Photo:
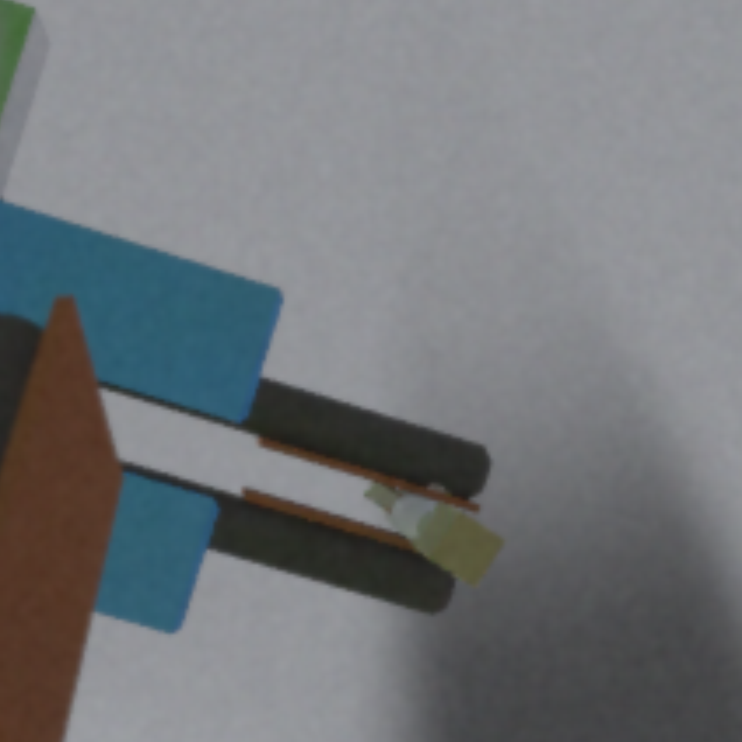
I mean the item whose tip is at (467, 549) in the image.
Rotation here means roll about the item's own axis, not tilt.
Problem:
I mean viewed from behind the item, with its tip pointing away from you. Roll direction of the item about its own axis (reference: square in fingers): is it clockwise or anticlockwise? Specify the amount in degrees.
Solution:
16° anticlockwise
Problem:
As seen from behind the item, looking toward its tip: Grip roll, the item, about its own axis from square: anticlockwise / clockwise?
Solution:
Anticlockwise
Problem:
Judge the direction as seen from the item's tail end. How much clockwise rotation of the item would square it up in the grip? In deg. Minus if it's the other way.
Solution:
16
